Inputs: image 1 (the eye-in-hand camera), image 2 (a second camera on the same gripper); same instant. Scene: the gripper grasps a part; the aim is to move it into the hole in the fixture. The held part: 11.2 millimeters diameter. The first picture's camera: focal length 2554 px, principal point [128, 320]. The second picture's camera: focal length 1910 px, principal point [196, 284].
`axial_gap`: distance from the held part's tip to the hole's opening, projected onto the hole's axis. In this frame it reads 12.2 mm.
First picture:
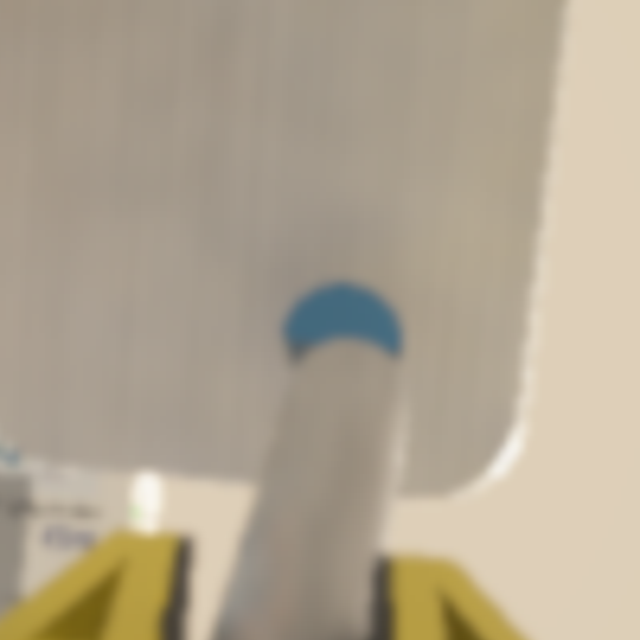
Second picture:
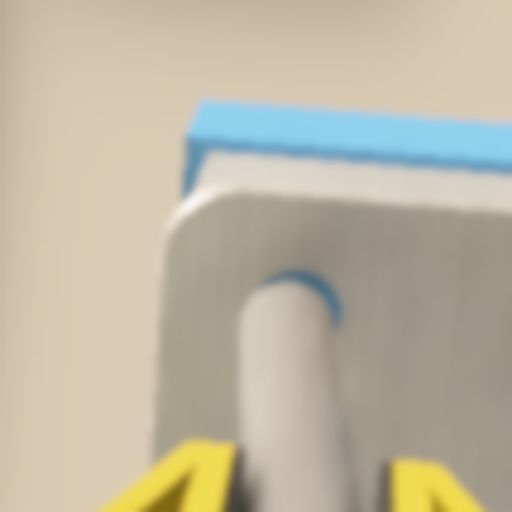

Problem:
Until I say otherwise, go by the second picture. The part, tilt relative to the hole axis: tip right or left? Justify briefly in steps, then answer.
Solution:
Tip at [286, 327]
50 mm back along its center line: [297, 473]
If it were straight, that would be at [271, 469]
The difference has a component of 25.7 px right
At about 10.47 px/mm, that's 25.7 / 10.47 = 2.5 mm
Its rear end leans asin(2.5 / 50) = 3° that way, so its tip points left
=> left

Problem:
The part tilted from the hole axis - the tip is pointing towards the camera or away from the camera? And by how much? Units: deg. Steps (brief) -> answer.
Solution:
If it were straight, the part would be seen about 16° from end-on
It's seen about 16° from end-on
Its rear end leans 16 - 16 = 0°
=> 0 degrees

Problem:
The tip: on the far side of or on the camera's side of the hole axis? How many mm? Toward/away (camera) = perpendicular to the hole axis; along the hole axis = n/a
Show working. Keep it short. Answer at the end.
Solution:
The second picture: tip at [286, 327], hole at [296, 314]
The first picture: tip at [348, 398], hole at [342, 341]
Let g be the gap along the axis, d the offset away from the second picture's camera, and s the offset to the right in the second picture
s ≈ -1.0 mm
In the second picture it looks 1.7 mm out along the axis: 0.26 g + 0.96 d + 0.01 s = 1.7
In the first picture it looks 5.1 mm out along the axis: 0.29 g - 0.96 d - 0.02 s = 5.1
Solving: g = 12.3 mm, d = -1.6 mm
=> camera's side, 1.6 mm
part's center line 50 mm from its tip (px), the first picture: [299, 610]
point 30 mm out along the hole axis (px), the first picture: [333, 446]
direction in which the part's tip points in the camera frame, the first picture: [0.15, -0.27, 0.95]
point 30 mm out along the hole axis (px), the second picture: [290, 385]
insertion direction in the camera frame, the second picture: [0.07, -0.25, 0.97]
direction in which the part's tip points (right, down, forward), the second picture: [0.03, -0.25, 0.97]
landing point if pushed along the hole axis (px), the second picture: [289, 301]
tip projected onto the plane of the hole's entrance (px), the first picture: [351, 358]
